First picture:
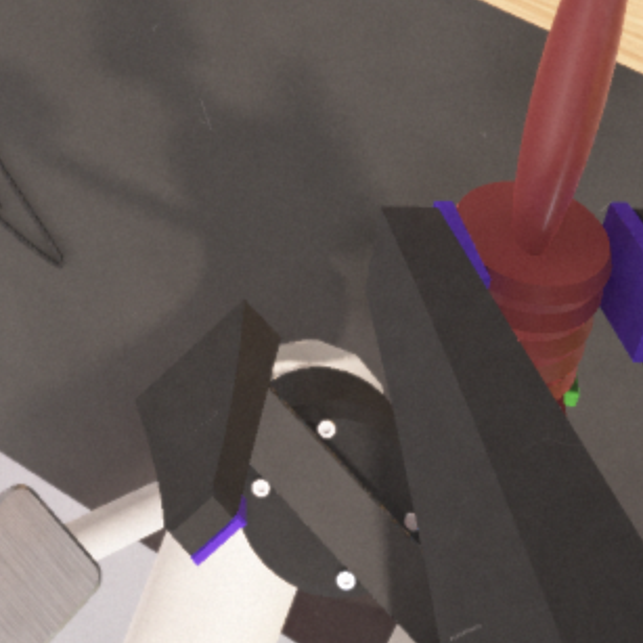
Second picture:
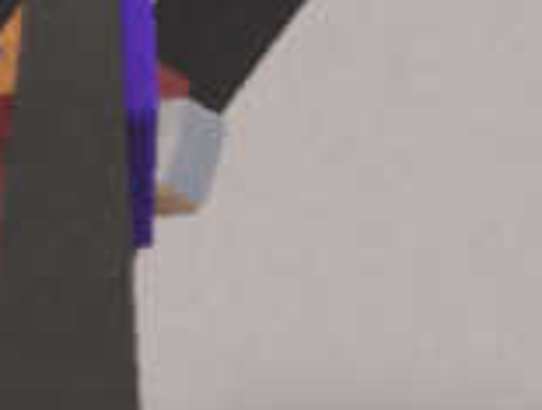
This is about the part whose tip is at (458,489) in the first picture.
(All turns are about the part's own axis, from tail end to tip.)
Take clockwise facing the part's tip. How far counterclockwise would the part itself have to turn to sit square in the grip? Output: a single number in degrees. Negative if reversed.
-16
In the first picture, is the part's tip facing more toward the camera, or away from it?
away
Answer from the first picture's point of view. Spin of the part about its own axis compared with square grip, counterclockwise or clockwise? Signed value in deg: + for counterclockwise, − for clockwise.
-16
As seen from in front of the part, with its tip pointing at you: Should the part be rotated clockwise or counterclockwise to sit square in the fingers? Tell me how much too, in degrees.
clockwise, 16°
